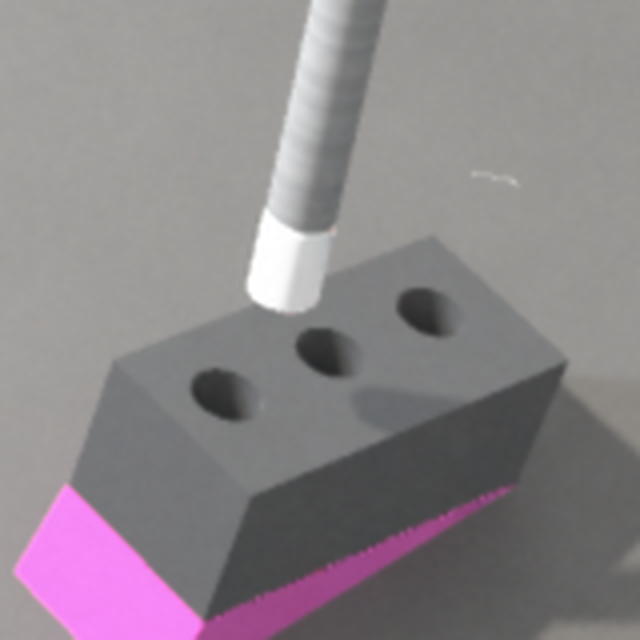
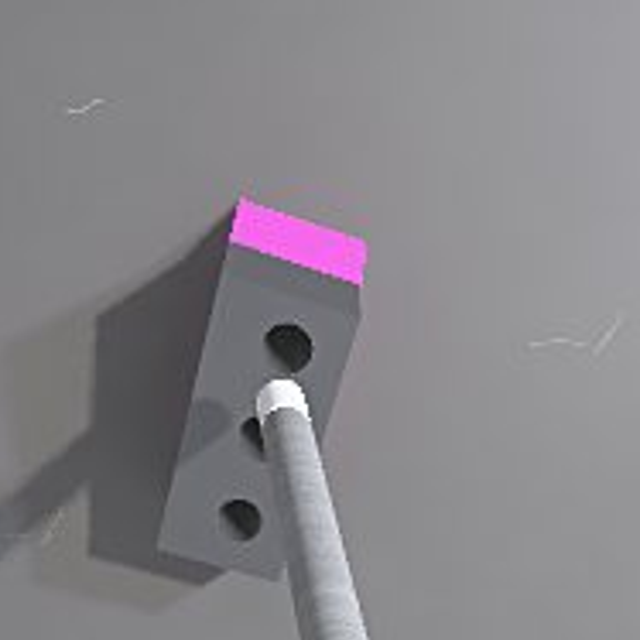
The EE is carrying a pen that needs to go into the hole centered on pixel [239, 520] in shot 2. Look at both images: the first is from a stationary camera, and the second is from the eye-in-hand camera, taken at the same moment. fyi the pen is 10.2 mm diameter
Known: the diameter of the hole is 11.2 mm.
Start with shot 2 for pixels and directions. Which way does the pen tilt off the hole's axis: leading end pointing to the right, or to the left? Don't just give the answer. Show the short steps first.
Leading end at (280, 401)
50 mm back along its center line: (305, 512)
If it were straight, that would be at (267, 503)
The difference has a component of 38.2 px to the right
At about 5.57 px/mm, that's 38.2 / 5.57 = 6.9 mm
Its back end leans asin(6.9 / 50) = 8° that way, so its leading end points to the left
Answer: Left
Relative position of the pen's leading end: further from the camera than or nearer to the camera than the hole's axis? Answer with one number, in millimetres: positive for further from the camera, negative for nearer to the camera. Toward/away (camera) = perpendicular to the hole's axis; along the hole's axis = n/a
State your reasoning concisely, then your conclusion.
Shot 2: leading end at (280, 401), hole at (239, 520)
Shot 1: leading end at (282, 296), hole at (430, 312)
Let g be the gap along the axis, d the offset away from shot 2's camera, and s the offset to the right in shot 2
s ≈ 5.3 mm
In shot 2 it looks -26.1 mm out along the axis: 0.44 g + 0.9 d - 0.02 s = -26.1
In shot 1 it looks -6.0 mm out along the axis: 0.79 g + 0.55 d + 0.26 s = -6.0
Solving: g = 16.3 mm, d = -36.9 mm
Answer: -36.9
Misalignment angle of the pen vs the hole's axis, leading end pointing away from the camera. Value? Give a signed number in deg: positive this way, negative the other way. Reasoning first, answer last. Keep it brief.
If it were straight, the pen would be seen about 21° from end-on
It's seen about 23° from end-on
Its back end leans 23 - 21 = 2° further from the camera, so its leading end points nearer to the camera
Answer: -2
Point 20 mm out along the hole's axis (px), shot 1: (470, 214)
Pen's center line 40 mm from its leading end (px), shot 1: (335, 65)
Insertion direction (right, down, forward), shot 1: [-0.24, 0.77, 0.59]
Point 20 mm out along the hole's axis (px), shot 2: (233, 559)
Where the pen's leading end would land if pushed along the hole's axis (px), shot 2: (283, 373)
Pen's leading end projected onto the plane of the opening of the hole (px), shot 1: (251, 381)
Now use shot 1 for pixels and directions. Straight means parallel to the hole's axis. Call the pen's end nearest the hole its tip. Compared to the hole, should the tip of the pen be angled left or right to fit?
Left.
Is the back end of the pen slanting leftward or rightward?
It slants leftward.
